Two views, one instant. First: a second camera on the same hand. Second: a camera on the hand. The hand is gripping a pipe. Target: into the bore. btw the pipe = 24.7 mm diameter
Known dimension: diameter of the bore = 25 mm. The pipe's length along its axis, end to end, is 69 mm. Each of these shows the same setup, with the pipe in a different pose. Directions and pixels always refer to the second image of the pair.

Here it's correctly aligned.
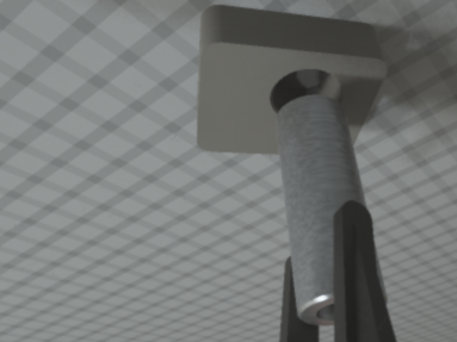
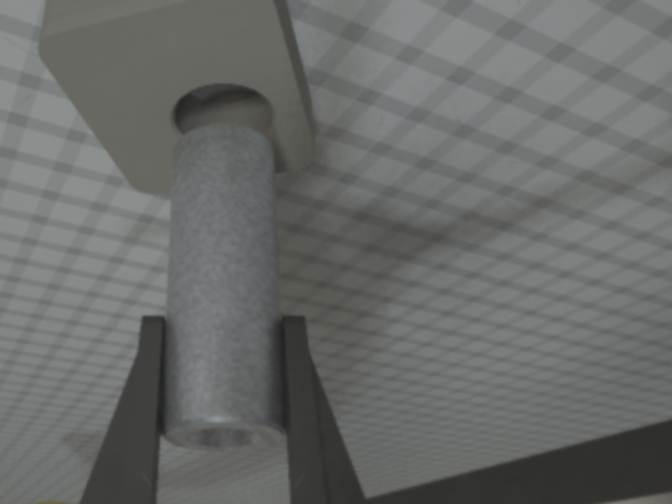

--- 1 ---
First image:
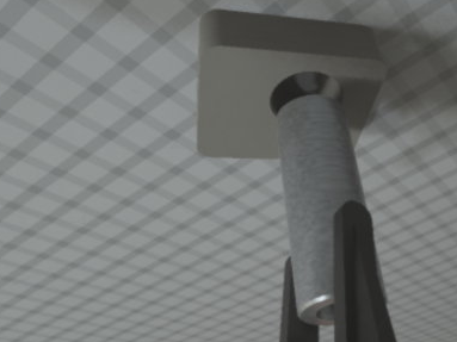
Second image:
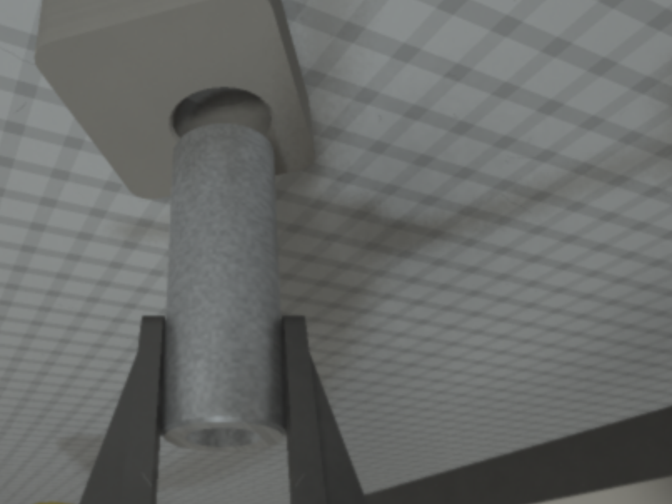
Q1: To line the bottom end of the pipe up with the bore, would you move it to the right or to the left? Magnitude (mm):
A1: Left, 0.1 mm
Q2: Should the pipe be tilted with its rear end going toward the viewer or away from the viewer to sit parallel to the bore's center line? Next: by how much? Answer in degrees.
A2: 0 degrees
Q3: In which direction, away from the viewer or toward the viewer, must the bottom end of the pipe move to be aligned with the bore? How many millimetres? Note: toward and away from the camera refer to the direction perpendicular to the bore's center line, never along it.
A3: 0.0 mm
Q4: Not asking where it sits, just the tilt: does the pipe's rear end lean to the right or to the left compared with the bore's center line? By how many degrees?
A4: Left, 2 degrees
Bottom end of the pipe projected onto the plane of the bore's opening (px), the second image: (222, 124)

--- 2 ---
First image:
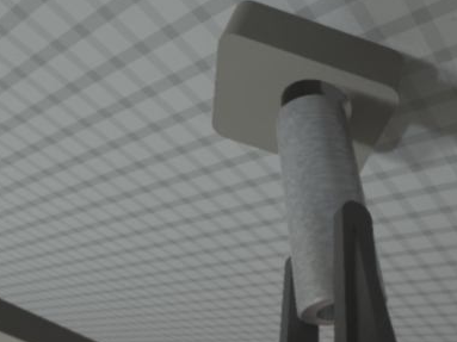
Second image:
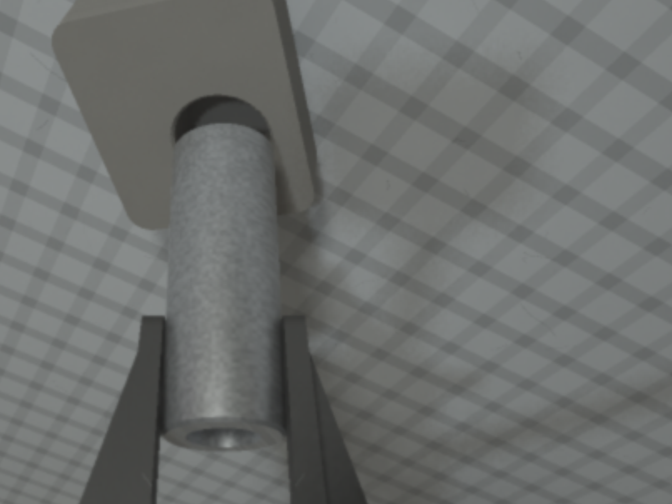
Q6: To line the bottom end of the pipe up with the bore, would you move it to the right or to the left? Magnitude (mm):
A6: Left, 1.3 mm
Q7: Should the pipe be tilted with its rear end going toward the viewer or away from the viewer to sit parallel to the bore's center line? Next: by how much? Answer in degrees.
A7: Toward, 16 degrees
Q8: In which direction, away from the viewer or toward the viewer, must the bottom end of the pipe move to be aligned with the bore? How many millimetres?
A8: Away, 1.5 mm
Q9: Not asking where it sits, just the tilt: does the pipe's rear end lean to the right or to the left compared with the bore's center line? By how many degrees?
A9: Right, 11 degrees
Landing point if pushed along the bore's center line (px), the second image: (228, 138)

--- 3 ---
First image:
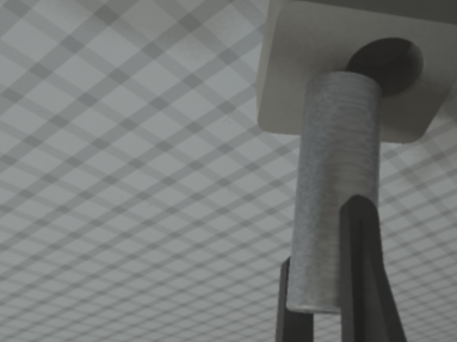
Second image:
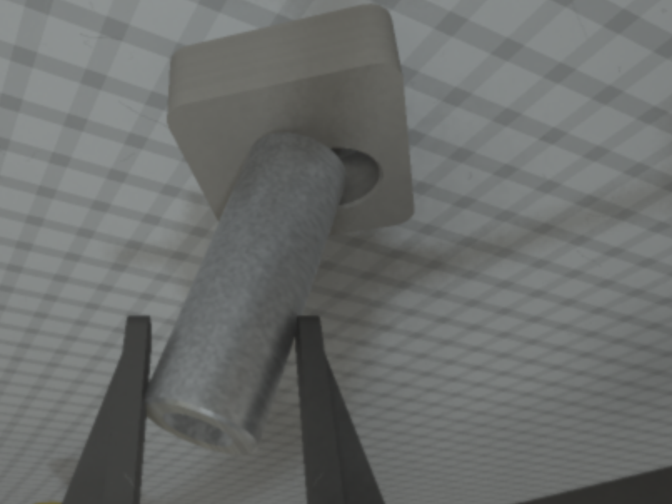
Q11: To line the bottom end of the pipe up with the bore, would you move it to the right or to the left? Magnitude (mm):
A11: Right, 8.3 mm
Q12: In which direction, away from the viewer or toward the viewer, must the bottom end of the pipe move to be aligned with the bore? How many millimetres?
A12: Away, 12.0 mm
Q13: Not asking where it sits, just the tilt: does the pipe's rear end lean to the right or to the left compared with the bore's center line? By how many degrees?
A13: Left, 19 degrees
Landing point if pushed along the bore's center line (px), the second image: (295, 155)

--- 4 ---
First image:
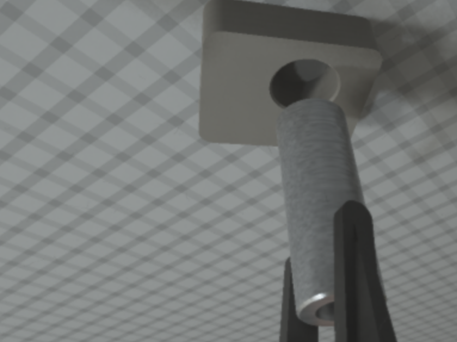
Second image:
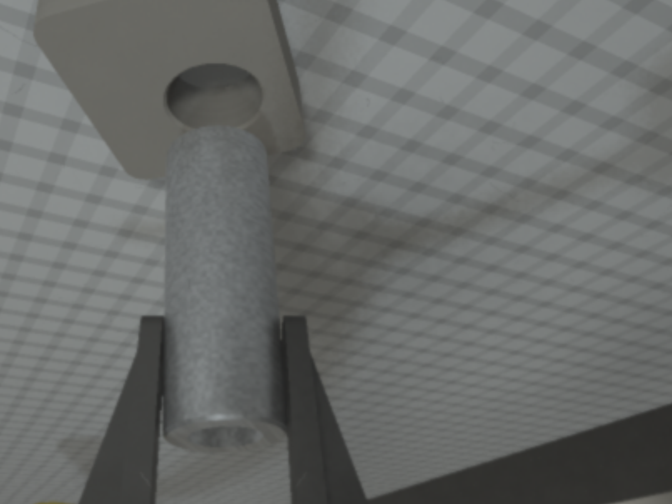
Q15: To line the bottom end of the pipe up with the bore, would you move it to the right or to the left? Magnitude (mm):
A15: 0.0 mm
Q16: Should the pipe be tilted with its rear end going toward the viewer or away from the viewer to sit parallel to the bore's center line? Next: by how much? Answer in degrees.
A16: 0 degrees
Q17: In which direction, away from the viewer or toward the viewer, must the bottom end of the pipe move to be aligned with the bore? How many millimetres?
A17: Away, 0.1 mm
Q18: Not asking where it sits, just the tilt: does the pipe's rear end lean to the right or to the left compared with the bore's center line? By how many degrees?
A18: 0 degrees
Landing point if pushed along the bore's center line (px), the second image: (214, 101)

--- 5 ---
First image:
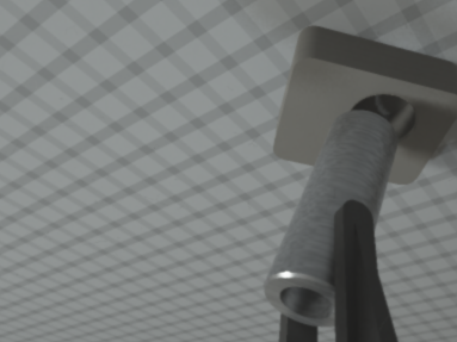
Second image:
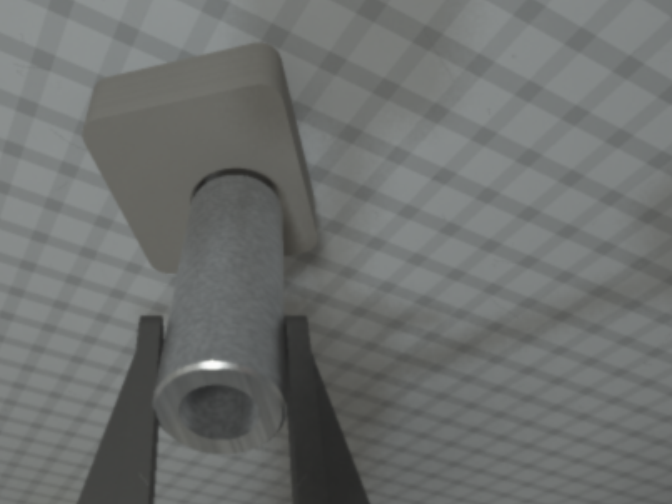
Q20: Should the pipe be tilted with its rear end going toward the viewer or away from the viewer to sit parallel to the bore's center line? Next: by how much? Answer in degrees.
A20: Away, 13 degrees
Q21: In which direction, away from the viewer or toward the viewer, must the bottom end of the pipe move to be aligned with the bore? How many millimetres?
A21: Away, 8.5 mm
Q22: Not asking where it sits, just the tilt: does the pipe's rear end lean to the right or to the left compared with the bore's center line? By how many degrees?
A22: Left, 2 degrees
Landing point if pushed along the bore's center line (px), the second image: (236, 181)
